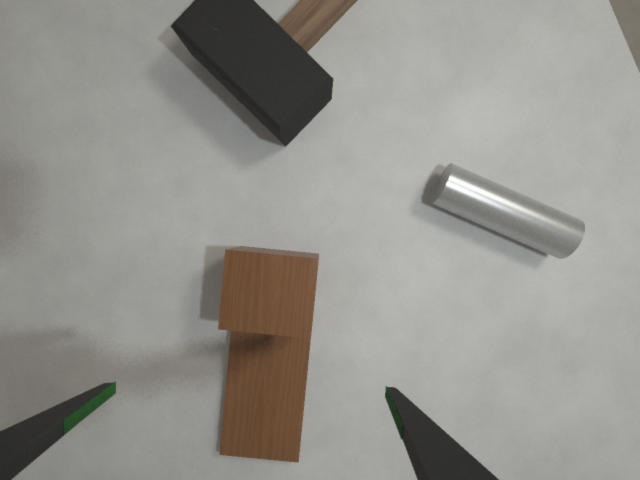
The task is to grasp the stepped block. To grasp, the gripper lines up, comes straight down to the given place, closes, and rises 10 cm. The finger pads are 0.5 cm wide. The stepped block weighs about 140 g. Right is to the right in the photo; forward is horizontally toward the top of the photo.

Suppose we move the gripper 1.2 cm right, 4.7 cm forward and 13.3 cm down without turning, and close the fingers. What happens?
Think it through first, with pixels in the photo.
Open fingertips: (225, 247) and (372, 249)
Their height above the table: 2.6 cm
Way in: clear.
The fingers overlap it by 2.8 cm from their tips.
They only catch its edge, so the first finger pushes it aside.
Answer: A finger catches its edge, and pushes it aside.

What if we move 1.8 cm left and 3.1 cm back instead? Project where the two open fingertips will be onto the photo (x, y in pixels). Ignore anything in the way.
(70, 466) and (337, 470)

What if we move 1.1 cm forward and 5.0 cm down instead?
(164, 326) and (369, 330)
